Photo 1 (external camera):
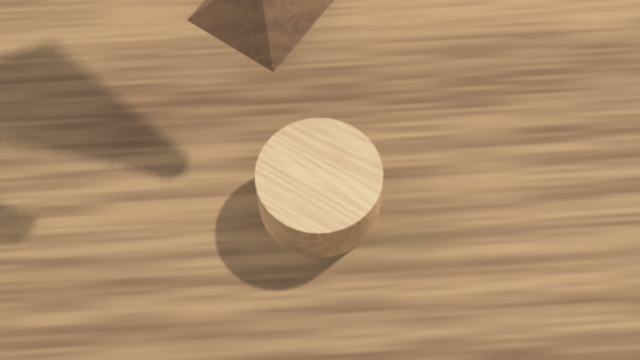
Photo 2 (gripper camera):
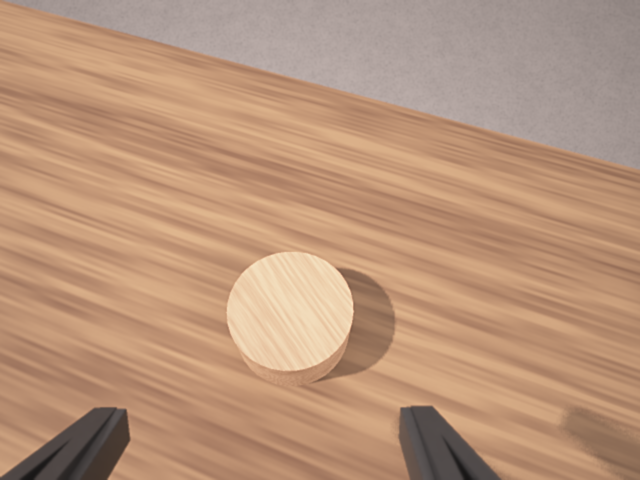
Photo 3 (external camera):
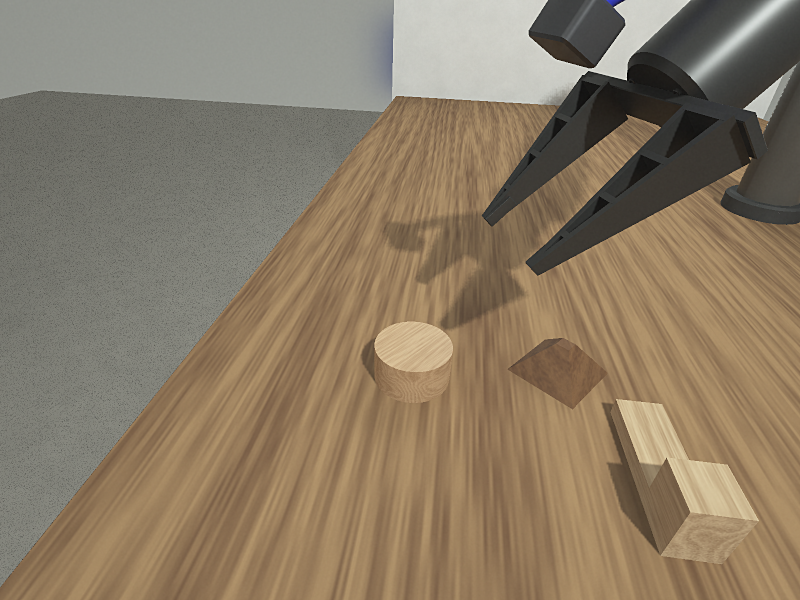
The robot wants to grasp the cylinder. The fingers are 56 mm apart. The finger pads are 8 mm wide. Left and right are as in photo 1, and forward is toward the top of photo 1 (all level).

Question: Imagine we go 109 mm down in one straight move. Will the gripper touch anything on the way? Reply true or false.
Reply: true
